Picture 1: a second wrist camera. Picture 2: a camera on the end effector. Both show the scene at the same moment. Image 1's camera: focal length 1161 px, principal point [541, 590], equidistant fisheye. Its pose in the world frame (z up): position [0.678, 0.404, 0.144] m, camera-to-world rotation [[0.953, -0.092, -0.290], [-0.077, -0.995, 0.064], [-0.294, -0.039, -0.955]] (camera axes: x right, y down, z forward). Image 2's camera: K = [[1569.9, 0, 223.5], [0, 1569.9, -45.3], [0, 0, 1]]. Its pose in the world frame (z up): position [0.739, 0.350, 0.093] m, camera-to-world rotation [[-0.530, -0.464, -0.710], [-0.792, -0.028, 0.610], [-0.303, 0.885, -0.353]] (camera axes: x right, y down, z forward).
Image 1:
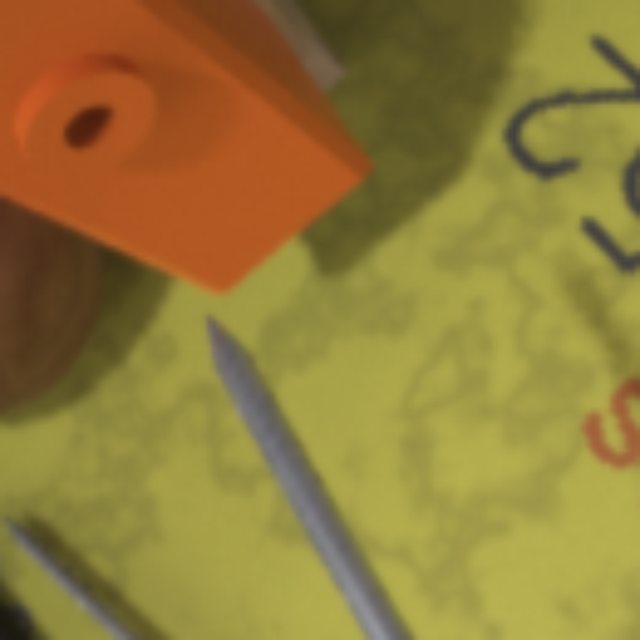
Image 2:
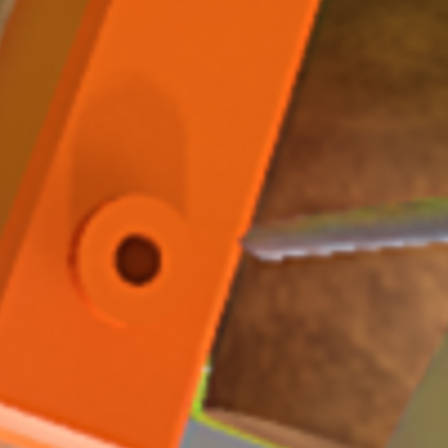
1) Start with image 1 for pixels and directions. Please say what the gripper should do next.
Shift the held part 1.0 mm to the left. Then guide it straight in.
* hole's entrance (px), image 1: [90, 127]
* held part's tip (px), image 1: [207, 316]
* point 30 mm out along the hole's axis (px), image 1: [223, 368]
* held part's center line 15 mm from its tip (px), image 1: [289, 461]
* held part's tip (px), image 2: [239, 242]
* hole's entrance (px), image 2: [138, 259]
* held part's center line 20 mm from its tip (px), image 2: [358, 228]
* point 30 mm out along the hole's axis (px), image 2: [272, 248]
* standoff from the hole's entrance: 24.9 mm
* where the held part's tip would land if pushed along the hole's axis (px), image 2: [132, 252]
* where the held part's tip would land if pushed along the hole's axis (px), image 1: [100, 122]

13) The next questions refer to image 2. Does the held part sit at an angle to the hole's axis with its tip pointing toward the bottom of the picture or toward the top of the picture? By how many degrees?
1° down
